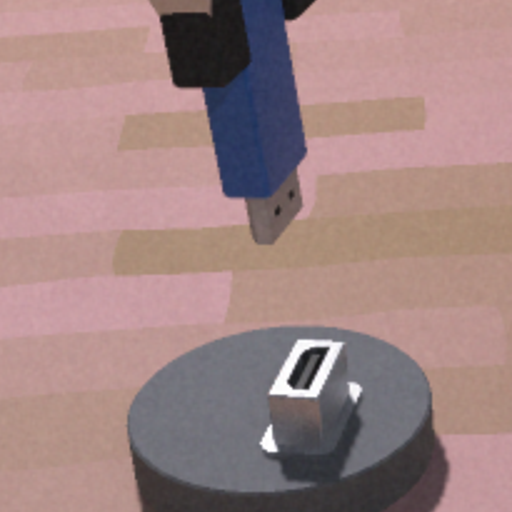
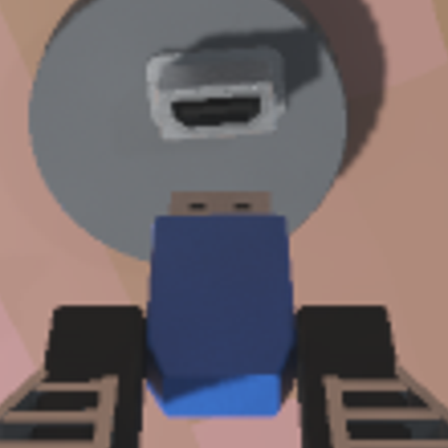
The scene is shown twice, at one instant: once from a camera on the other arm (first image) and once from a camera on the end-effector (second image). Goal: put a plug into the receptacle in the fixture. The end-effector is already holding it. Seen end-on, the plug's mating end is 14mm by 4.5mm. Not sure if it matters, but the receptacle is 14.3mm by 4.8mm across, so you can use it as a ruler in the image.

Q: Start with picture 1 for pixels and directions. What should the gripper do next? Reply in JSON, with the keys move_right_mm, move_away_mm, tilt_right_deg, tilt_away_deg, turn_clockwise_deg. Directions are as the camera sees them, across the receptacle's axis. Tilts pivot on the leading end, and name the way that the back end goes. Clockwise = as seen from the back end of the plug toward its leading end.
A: {"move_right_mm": 2.6, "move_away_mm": -0.8, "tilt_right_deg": 4, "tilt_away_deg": -2, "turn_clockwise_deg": -4}
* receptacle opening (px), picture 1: (307, 367)
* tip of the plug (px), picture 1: (276, 226)
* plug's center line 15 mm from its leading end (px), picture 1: (260, 142)
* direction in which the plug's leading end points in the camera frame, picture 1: [0.13, 0.89, 0.44]
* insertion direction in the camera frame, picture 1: [0.06, 0.88, 0.47]
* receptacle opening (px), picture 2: (216, 111)
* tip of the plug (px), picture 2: (220, 204)
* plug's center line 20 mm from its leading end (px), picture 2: (220, 285)
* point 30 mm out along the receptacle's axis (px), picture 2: (218, 196)
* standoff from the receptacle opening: 27.2 mm
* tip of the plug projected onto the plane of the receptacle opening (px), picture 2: (218, 127)
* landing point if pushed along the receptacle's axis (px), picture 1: (291, 366)
